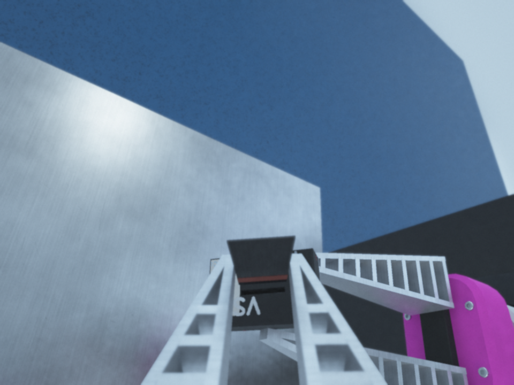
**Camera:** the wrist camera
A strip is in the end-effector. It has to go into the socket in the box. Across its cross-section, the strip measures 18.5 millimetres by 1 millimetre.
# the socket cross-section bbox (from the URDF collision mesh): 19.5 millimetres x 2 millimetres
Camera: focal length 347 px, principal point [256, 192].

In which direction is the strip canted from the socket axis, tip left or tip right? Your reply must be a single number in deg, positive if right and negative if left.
-17
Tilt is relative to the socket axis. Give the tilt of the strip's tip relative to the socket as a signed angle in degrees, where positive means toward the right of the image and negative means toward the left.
-17°
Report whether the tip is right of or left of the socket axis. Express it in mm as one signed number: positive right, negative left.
4.6
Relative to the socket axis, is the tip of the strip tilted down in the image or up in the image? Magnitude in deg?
0°
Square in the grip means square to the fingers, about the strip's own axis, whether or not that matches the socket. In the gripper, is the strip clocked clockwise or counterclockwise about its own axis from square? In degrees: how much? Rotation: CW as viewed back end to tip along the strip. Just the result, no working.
3° counterclockwise
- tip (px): [262, 282]
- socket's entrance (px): [262, 291]
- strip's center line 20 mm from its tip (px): [262, 267]
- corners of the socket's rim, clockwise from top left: [240, 290], [284, 287], [284, 291], [240, 295]
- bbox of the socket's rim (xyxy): [240, 287, 284, 295]
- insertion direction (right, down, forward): [0.31, 0.45, 0.84]
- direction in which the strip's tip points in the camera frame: [0.02, 0.47, 0.88]
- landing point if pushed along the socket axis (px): [272, 290]
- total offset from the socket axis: 4.6 mm
